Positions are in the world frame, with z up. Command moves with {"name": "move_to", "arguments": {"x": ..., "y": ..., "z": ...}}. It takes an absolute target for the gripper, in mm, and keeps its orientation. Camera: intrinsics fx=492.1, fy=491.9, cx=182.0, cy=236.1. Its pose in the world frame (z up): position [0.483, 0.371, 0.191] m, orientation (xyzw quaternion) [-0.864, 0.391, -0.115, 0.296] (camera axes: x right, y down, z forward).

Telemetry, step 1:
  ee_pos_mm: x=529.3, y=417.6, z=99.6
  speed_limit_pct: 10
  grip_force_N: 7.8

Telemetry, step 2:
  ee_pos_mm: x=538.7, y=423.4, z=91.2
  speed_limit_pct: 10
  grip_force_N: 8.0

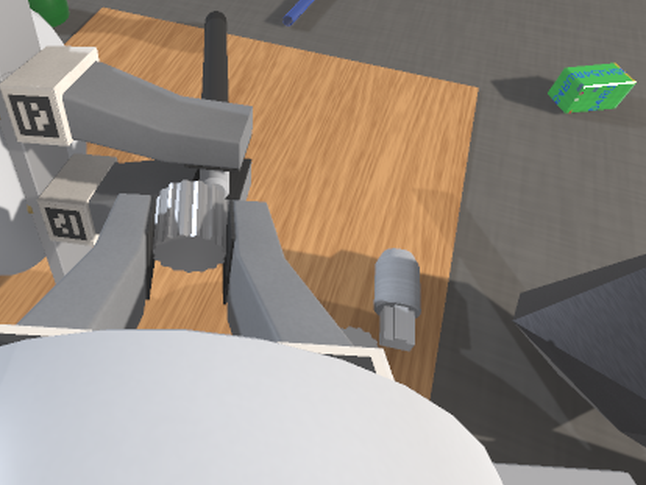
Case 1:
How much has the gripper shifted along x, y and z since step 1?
x=9.4, y=5.8, z=-8.4
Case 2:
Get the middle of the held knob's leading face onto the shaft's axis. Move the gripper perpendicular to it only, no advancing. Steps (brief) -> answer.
Now at x=538.7, y=423.4, z=91.2
Move by x=3.7, y=-4.5, z=-0.1
x: 538.7 + 3.7 = 542.4
y: 423.4 - 4.5 = 418.9
z: 91.2 - 0.1 = 91.1
Answer: {"name": "move_to", "arguments": {"x": 542.4, "y": 418.9, "z": 91.1}}
